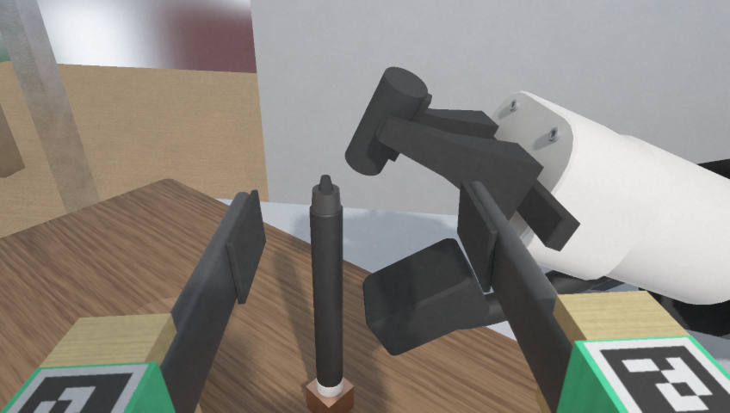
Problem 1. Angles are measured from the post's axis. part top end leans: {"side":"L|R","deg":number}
{"side":"R","deg":19.9}
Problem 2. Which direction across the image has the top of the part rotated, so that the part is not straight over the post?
Right
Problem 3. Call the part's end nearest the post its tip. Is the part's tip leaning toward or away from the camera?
It's leaning away from the camera.
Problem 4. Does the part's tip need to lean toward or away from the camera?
It needs to lean toward the camera.
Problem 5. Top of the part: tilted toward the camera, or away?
Toward
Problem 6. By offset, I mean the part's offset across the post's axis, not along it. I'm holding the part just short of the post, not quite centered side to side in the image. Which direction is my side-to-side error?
Rightward.
